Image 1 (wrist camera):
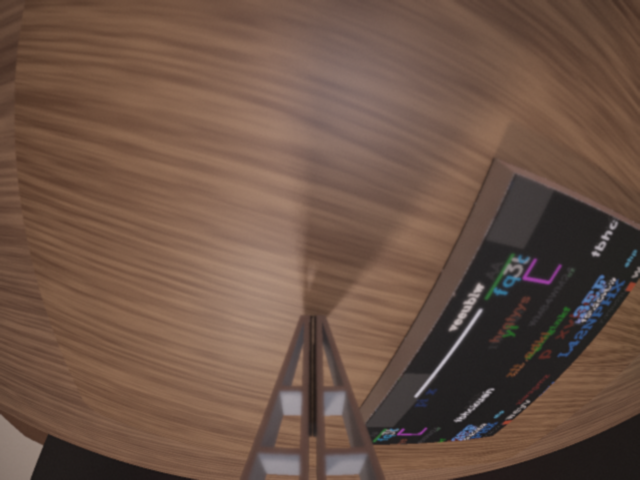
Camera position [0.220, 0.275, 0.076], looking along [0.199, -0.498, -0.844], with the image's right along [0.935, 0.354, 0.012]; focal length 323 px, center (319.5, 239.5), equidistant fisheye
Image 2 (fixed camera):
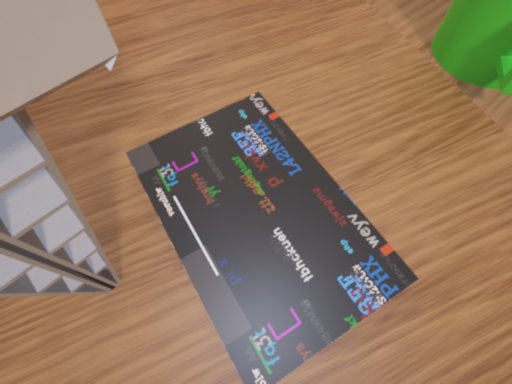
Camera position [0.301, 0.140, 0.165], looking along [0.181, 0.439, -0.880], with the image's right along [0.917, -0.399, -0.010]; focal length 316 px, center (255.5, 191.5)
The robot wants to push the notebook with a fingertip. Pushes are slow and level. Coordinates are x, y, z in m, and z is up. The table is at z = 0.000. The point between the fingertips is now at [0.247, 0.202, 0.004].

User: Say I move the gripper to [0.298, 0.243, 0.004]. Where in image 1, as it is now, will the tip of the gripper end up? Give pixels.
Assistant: [506, 270]

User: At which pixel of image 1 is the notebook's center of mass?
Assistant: [501, 357]

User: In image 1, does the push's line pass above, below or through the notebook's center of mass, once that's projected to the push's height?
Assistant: Above it

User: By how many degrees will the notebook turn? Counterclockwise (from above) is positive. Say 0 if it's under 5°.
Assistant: -18
